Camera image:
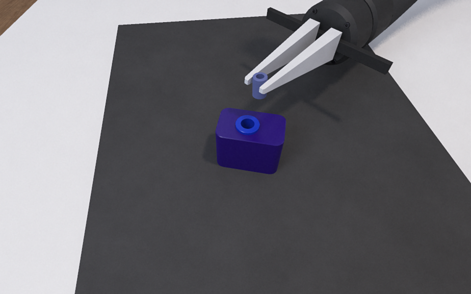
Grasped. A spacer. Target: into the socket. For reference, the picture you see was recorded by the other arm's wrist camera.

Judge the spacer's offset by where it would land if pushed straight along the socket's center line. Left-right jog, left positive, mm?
8 mm
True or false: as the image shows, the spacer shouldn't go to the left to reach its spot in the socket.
False
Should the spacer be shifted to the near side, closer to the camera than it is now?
Yes
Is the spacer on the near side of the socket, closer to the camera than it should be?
No
